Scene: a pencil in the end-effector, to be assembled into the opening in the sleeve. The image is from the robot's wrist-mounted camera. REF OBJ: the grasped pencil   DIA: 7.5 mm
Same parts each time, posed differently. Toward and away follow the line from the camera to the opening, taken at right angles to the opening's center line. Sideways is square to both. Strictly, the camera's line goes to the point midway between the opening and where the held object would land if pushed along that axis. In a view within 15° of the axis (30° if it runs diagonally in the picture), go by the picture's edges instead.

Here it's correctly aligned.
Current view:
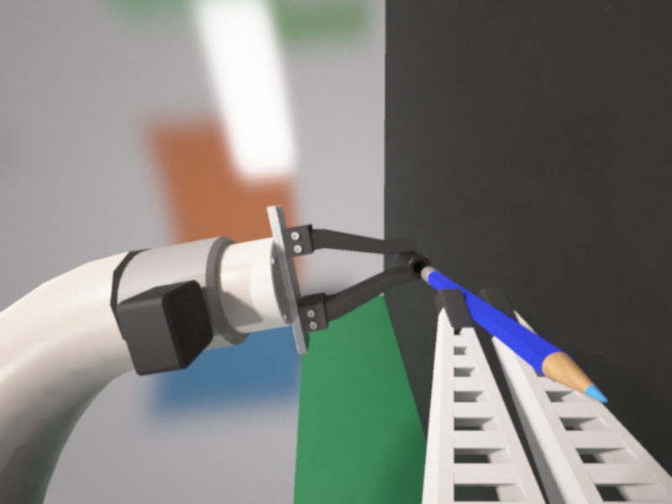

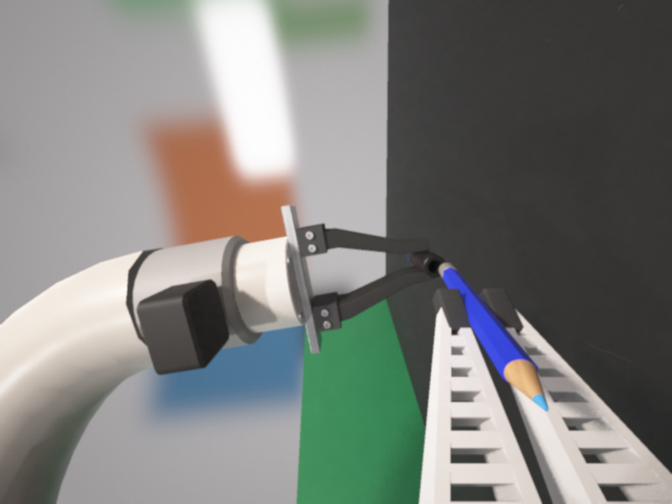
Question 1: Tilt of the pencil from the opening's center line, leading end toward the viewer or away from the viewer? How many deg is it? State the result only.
away, 8°
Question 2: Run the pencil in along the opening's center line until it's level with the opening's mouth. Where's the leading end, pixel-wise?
(435, 263)
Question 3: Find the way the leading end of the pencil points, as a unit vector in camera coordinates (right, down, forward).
[0.19, -0.21, 0.96]

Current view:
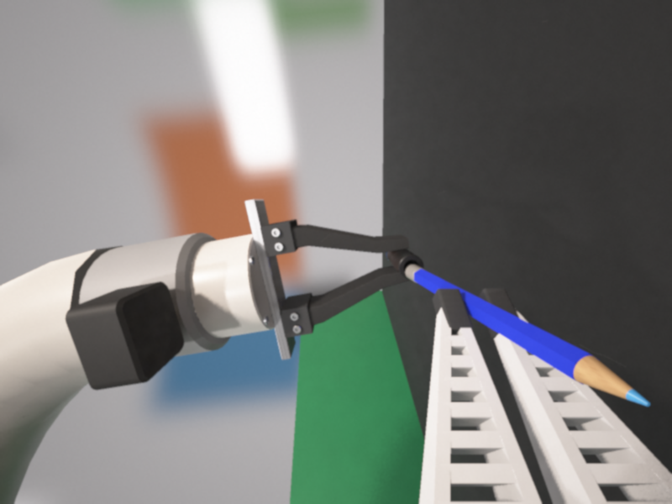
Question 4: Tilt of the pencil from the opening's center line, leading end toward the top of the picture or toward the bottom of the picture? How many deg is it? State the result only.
up, 1°
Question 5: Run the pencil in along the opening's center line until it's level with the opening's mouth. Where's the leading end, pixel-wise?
(410, 270)
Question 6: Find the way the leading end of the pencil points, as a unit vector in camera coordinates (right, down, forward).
[-0.19, -0.19, 0.96]

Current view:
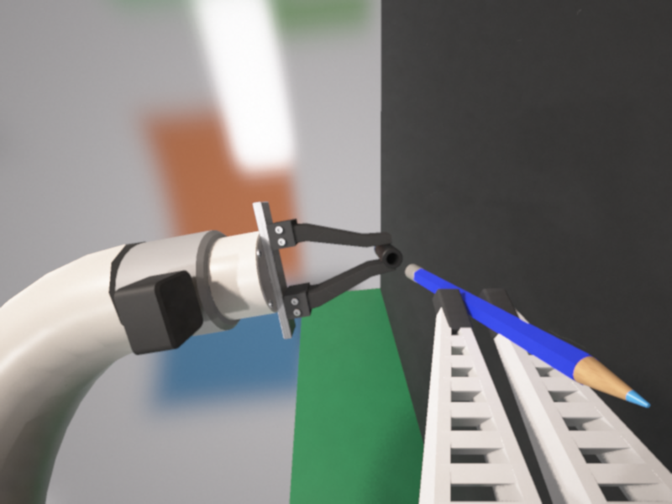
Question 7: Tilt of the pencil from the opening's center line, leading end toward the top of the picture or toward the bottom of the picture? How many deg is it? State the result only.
up, 1°
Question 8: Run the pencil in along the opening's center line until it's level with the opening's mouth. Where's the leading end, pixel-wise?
(398, 258)
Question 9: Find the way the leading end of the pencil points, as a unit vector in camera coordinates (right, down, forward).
[-0.19, -0.19, 0.96]

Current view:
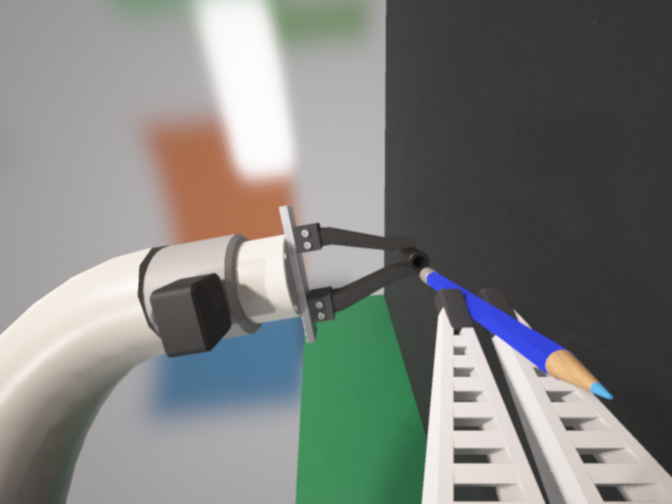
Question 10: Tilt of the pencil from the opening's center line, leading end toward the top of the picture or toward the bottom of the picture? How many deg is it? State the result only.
down, 1°
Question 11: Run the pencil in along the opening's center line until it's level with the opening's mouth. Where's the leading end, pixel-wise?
(411, 262)
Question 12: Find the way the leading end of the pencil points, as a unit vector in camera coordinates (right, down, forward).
[-0.02, -0.15, 0.99]

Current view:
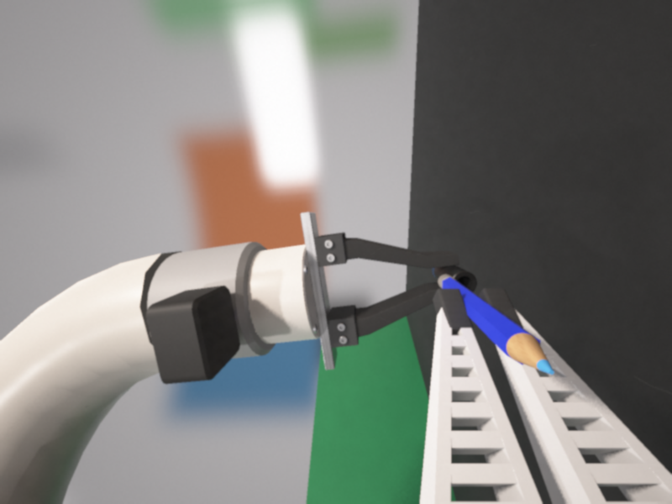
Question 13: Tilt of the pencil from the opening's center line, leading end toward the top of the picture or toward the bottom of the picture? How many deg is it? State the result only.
down, 3°
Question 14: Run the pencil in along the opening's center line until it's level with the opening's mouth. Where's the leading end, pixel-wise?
(444, 280)
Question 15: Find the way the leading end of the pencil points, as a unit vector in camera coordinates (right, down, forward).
[0.19, -0.07, 0.98]
